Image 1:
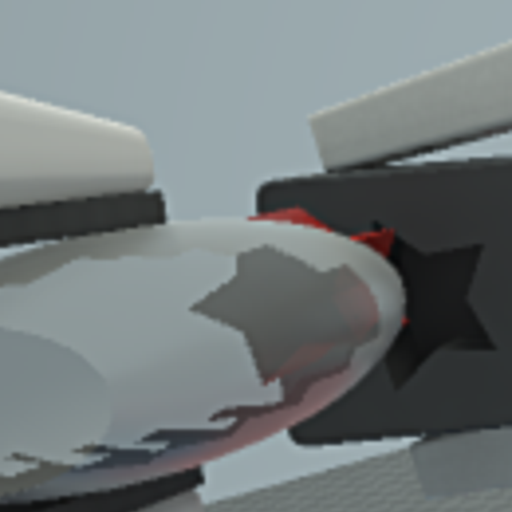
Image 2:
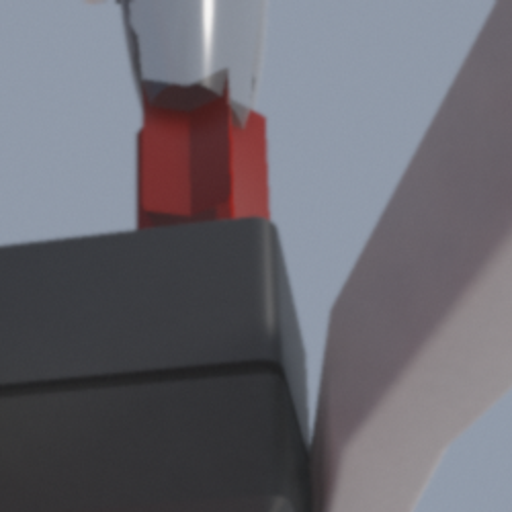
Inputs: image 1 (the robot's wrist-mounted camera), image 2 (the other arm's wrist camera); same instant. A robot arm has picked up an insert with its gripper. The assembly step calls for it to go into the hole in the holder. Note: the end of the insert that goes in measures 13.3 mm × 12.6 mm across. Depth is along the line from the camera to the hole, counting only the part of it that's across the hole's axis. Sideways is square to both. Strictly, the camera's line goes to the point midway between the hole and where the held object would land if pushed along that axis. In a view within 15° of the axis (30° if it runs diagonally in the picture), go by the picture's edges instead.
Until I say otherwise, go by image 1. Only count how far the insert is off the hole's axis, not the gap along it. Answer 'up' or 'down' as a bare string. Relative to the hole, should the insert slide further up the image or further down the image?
down
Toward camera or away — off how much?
3 mm away from the camera.
